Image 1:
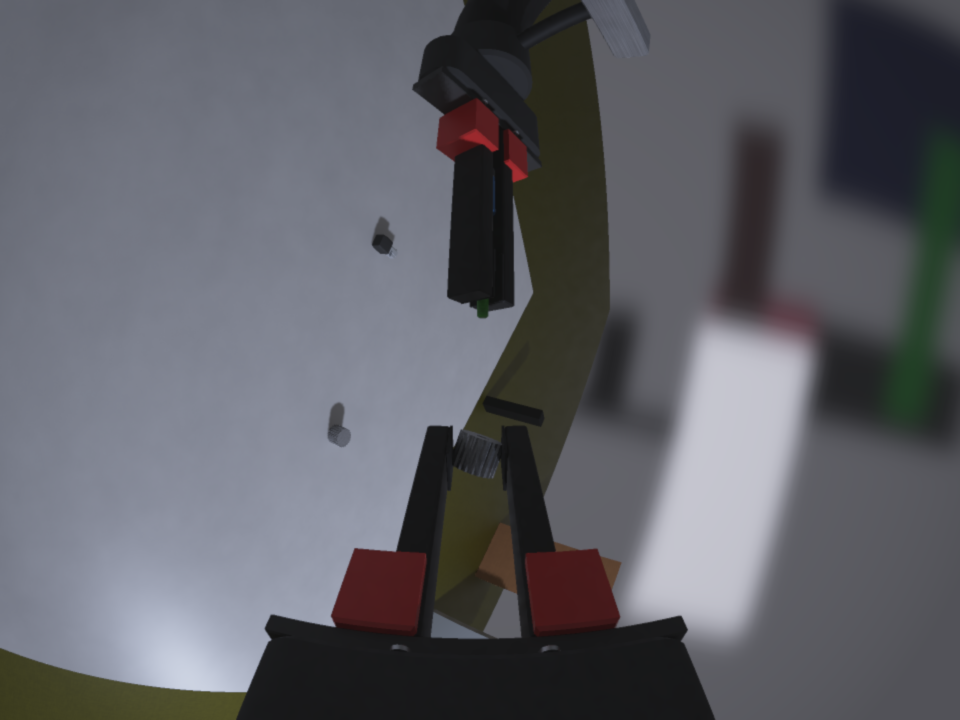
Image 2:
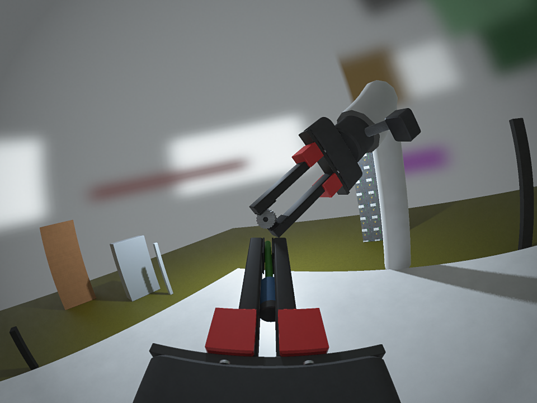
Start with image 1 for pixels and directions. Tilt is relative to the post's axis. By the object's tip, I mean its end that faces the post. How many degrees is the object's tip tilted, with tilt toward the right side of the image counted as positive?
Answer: 20°

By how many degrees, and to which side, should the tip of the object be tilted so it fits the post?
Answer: 20° to the left
